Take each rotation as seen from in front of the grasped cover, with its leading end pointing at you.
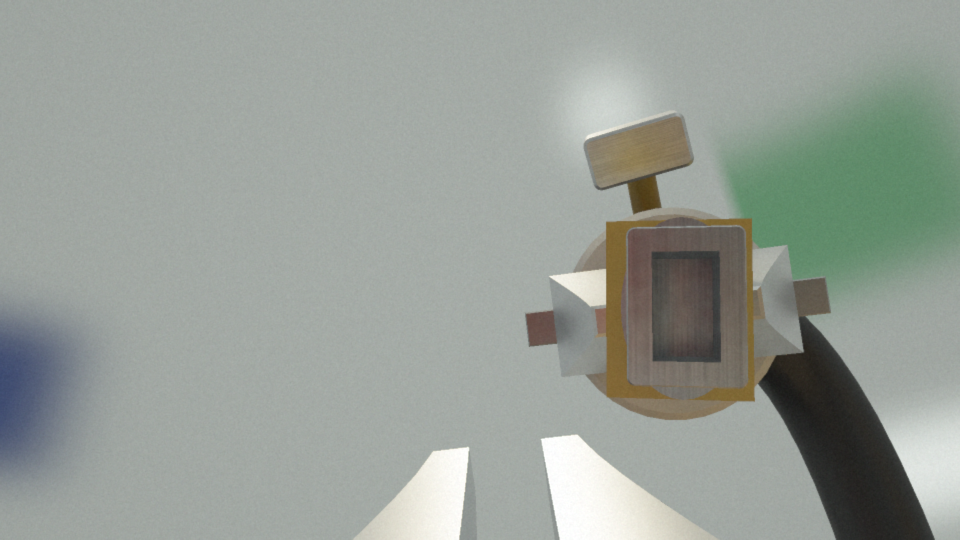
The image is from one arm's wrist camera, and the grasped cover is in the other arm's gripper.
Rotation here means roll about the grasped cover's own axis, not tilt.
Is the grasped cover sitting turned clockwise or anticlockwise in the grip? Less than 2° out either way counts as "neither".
clockwise
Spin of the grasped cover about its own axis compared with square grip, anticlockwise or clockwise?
clockwise
